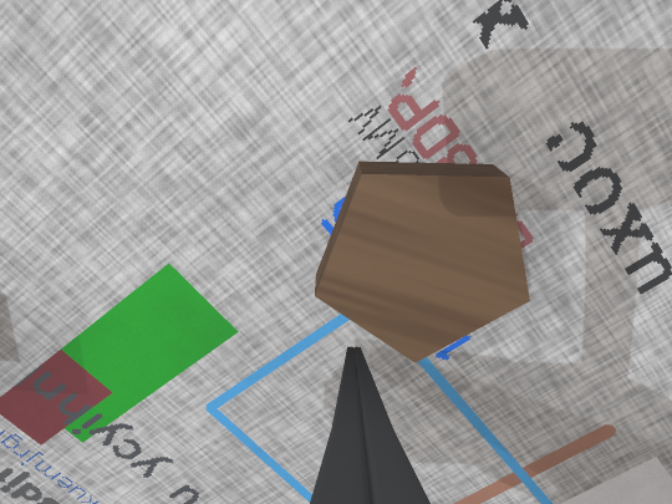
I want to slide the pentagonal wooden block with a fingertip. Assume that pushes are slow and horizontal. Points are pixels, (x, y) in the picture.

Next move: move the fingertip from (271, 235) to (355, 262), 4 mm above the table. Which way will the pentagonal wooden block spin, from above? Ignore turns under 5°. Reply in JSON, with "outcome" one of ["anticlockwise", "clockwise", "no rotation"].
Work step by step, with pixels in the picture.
In the picture, it goes mostly right.
The center of mass is at (421, 256). Projected to the push's height, it's at (419, 252).
The push's line passes below the center of mass.
Pushing right, below the center of mass, turns it counterclockwise.
Answer: {"outcome": "anticlockwise"}
